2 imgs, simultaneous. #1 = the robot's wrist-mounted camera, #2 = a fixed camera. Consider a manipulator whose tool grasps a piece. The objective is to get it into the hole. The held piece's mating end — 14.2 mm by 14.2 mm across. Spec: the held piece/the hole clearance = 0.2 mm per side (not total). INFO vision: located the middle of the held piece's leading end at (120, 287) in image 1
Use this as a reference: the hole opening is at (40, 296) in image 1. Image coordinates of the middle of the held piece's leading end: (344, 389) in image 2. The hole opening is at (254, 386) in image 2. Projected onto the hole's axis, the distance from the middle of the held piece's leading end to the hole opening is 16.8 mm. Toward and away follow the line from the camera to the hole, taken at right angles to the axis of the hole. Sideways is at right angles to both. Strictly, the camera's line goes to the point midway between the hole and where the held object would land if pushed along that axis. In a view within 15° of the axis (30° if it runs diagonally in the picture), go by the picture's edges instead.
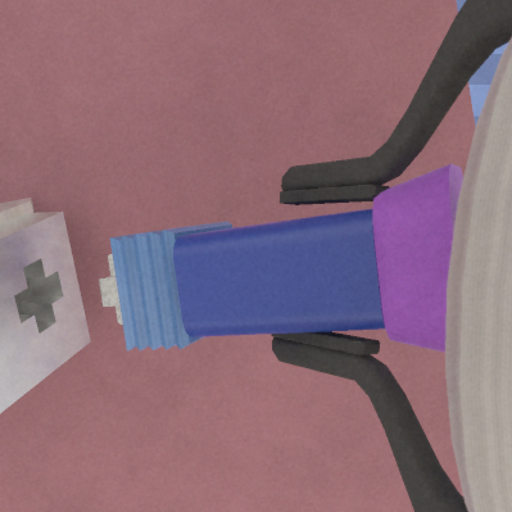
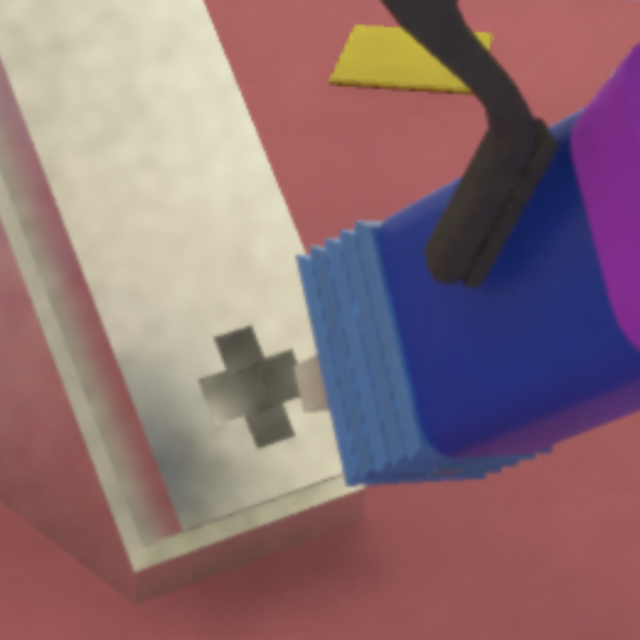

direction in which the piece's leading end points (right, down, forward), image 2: [-0.48, 0.35, 0.80]
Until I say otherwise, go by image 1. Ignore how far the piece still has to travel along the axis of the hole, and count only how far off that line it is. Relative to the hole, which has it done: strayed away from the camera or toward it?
away
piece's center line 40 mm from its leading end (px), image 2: (583, 276)
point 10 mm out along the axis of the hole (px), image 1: (79, 297)
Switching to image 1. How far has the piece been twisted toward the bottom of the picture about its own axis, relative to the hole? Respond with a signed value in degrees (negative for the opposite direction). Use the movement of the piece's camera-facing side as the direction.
-13
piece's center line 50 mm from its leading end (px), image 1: (375, 263)
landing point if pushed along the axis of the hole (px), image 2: (271, 424)
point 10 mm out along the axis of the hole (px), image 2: (296, 364)
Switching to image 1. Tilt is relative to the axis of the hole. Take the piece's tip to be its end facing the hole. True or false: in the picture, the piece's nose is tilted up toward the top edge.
False
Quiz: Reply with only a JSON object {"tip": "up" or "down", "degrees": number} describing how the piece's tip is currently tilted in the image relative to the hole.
{"tip": "down", "degrees": 6}
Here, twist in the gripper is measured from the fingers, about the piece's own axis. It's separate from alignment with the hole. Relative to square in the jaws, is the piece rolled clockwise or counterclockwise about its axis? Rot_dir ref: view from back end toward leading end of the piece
counterclockwise
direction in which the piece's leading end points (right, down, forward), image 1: [-0.86, 0.08, 0.50]
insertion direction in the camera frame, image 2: [-0.39, 0.33, 0.86]
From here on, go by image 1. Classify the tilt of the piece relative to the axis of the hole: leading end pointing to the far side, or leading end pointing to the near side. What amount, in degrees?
far side, 2°
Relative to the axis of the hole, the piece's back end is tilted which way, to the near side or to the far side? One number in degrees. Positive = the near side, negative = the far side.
2
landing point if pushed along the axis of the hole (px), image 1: (54, 286)
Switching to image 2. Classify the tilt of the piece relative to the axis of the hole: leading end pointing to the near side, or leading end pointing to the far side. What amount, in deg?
near side, 6°
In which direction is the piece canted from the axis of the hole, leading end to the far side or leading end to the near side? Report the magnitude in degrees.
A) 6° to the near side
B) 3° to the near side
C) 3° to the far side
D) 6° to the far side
A
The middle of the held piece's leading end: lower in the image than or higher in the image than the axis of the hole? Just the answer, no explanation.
lower
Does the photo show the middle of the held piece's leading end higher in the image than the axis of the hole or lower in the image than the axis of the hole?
lower
